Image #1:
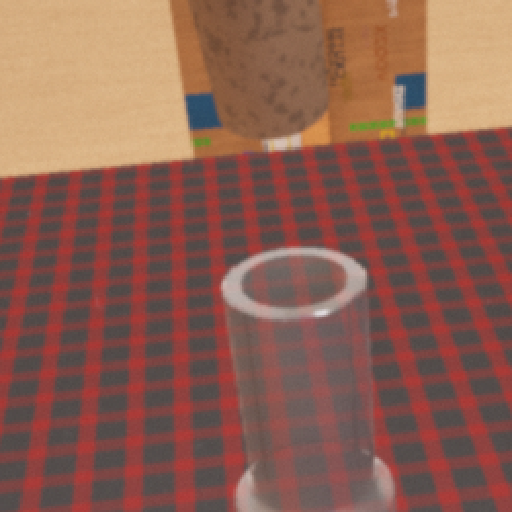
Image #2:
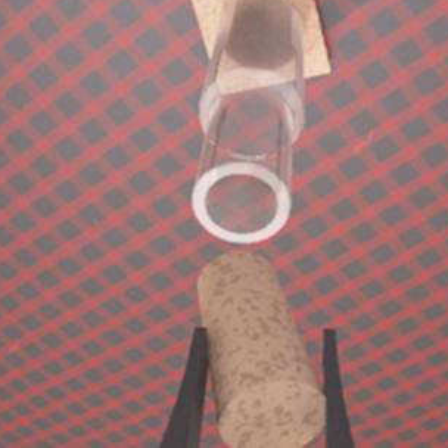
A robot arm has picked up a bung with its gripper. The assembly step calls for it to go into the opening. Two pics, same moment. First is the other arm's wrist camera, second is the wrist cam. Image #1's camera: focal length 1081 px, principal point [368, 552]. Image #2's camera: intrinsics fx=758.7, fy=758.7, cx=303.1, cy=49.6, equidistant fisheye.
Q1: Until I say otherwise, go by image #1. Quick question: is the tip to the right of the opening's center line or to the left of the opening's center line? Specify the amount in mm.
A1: Left, 0.5 mm

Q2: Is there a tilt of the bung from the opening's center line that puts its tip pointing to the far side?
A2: Yes

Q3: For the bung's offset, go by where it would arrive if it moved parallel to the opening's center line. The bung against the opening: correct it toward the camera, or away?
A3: away

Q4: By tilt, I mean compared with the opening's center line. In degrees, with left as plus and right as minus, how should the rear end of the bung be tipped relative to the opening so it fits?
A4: -4°

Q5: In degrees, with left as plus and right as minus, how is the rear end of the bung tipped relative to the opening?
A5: +4°

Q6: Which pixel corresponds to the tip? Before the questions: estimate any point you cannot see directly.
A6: [273, 105]

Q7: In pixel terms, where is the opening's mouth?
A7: [294, 280]

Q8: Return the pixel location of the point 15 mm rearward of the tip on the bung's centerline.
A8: [256, 9]

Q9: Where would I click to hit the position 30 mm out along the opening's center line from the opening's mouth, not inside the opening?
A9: [276, 102]

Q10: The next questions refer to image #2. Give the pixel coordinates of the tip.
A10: [236, 283]

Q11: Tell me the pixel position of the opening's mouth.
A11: [241, 204]

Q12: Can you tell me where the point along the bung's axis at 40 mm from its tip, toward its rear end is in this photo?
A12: [273, 415]

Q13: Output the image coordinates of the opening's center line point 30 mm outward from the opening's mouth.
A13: [232, 284]

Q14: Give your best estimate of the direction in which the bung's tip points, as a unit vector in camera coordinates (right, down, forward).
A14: [-0.23, -0.33, 0.92]

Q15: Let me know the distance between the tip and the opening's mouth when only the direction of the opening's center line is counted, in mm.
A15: 29.8 mm

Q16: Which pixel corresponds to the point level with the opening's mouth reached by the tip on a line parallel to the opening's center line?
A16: [244, 204]

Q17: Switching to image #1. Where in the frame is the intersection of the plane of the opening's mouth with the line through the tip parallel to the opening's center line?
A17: [291, 282]
